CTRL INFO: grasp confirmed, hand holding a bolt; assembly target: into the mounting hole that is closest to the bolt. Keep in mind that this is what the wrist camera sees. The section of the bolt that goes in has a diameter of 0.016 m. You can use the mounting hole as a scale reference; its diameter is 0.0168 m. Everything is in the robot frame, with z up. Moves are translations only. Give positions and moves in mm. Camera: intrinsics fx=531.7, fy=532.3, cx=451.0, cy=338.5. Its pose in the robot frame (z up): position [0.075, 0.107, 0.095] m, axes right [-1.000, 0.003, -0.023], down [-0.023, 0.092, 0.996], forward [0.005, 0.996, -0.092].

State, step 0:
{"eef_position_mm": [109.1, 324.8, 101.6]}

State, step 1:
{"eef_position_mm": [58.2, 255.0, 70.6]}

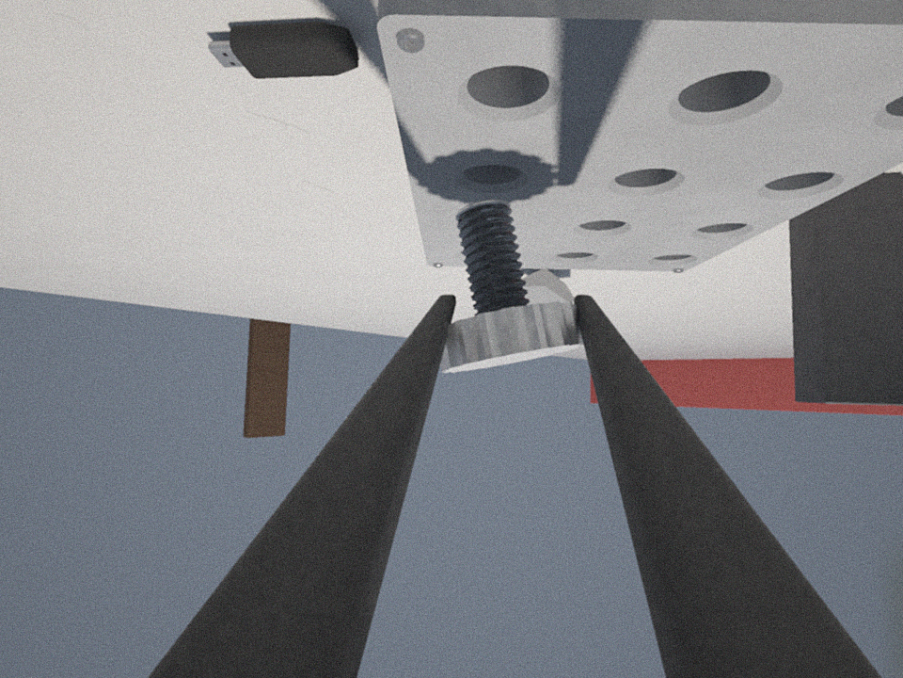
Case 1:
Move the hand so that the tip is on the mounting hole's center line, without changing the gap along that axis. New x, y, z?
[55.4, 259.7, 70.6]
